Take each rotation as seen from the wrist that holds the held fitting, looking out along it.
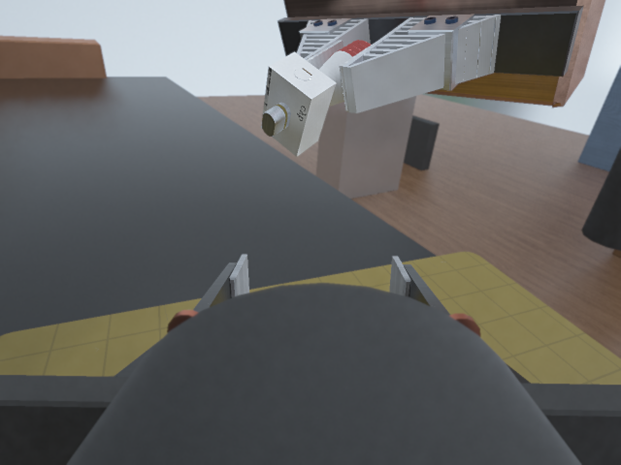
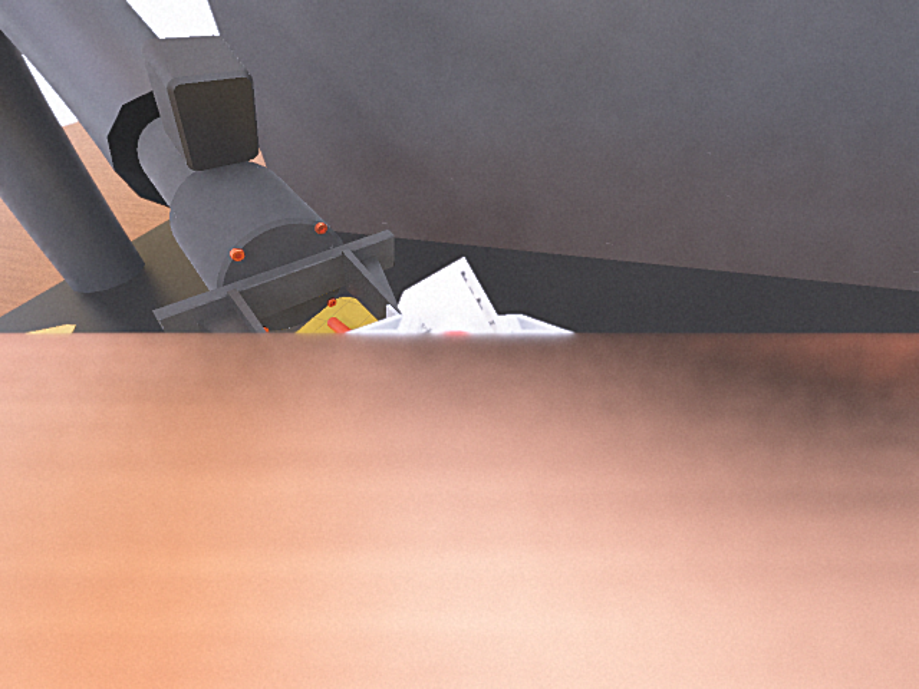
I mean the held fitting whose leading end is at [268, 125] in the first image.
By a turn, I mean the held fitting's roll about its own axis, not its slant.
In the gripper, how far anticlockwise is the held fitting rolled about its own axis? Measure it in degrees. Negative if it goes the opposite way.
30

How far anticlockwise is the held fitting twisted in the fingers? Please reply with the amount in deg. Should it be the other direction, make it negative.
30
